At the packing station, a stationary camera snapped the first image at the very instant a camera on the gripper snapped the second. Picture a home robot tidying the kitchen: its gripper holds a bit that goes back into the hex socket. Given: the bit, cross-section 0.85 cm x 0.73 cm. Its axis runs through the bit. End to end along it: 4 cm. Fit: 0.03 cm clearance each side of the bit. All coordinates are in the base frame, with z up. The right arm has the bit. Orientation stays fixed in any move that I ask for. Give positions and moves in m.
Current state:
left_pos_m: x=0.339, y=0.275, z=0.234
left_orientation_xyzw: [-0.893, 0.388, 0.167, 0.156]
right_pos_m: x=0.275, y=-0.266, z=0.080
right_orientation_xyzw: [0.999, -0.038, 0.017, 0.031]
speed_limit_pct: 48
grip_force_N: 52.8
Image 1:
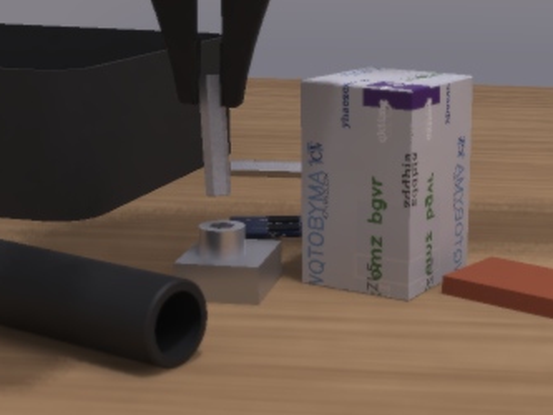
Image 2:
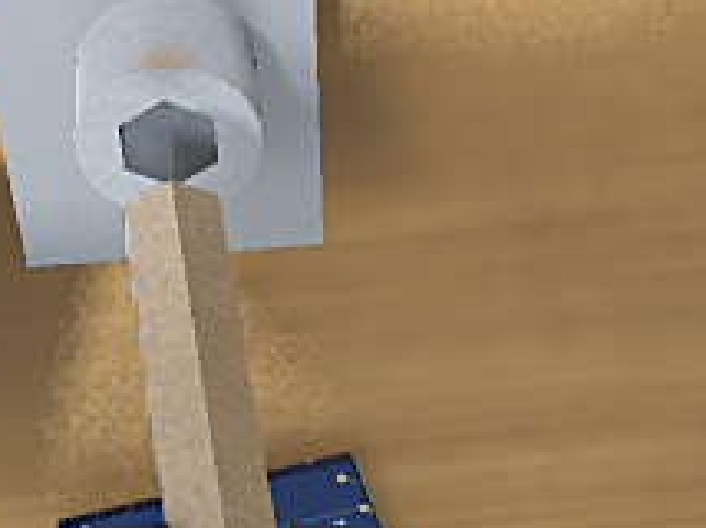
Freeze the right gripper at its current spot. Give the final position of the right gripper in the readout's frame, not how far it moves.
x=0.275, y=-0.266, z=0.080
